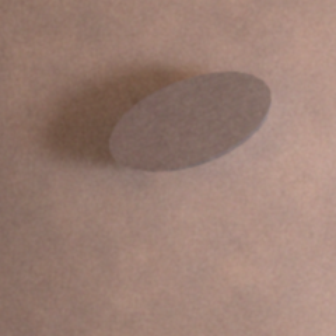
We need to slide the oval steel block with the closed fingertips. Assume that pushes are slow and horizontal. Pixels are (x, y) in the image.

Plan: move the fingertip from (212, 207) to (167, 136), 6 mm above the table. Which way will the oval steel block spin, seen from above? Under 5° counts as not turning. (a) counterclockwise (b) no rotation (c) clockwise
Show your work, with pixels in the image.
In the image, it goes mostly up.
The center of mass is at (193, 123).
The push's line passes left of the center of mass.
Pushing up, left of the center of mass, turns it clockwise.
Answer: c
